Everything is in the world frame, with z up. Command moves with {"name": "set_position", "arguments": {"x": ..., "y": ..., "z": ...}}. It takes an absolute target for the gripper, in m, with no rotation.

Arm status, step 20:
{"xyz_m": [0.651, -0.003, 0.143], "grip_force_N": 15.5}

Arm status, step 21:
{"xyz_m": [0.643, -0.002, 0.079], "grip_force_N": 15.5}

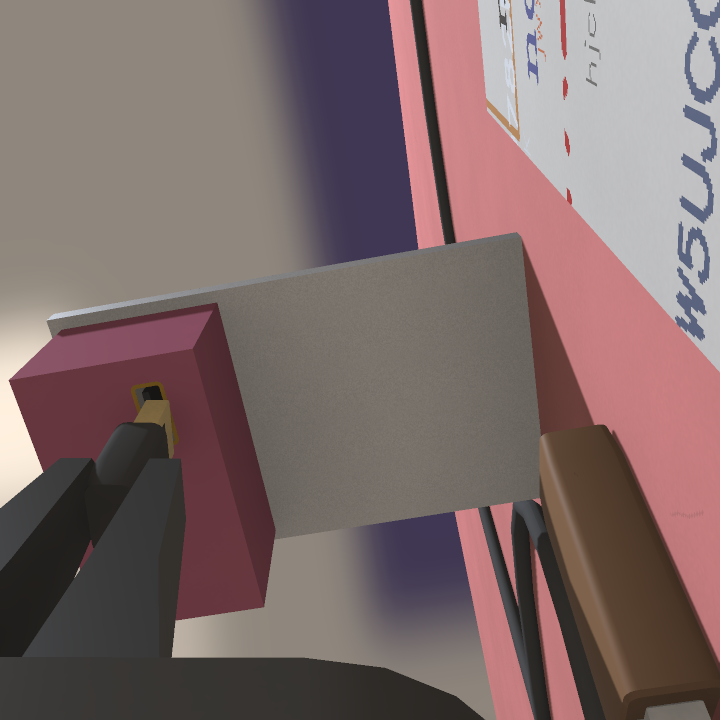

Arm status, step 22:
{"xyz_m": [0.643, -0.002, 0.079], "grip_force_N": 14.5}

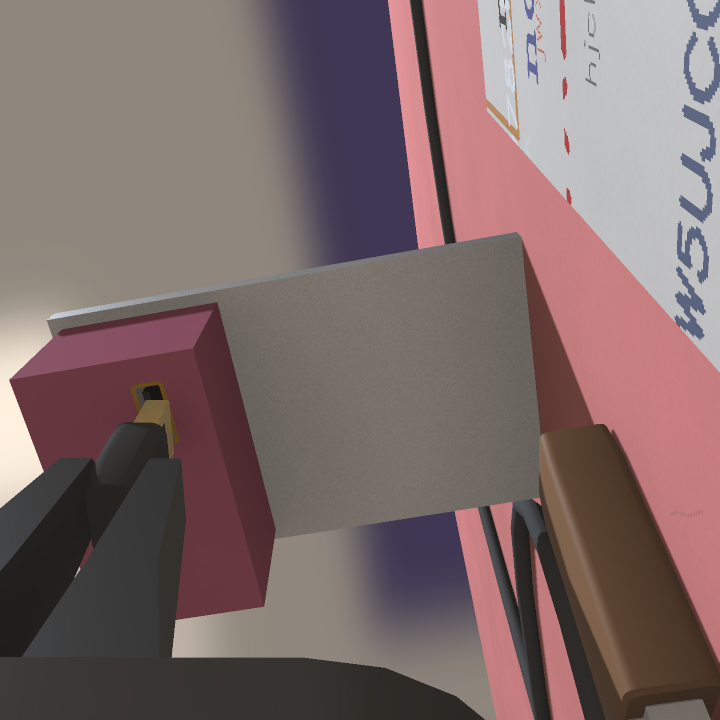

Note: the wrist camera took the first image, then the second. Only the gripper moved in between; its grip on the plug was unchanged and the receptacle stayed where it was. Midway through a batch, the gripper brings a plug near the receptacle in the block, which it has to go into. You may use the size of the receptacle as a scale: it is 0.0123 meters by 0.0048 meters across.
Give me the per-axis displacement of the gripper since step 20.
[-0.008, 0.001, -0.064]

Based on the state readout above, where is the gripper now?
[0.643, -0.002, 0.079]
